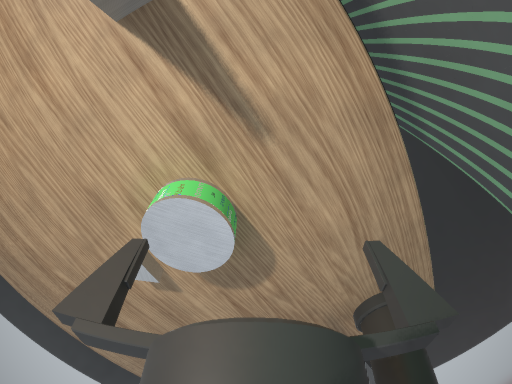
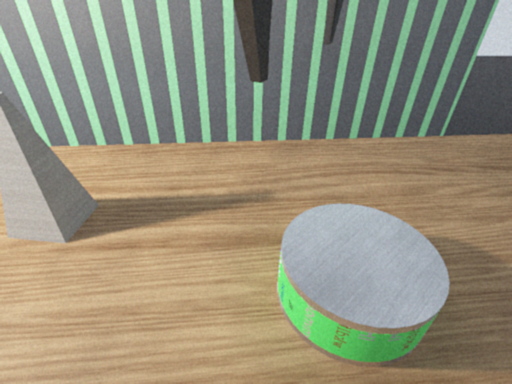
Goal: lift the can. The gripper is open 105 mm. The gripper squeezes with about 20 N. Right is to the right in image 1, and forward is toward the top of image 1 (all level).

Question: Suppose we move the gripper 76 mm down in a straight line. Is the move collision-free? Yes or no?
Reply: Yes
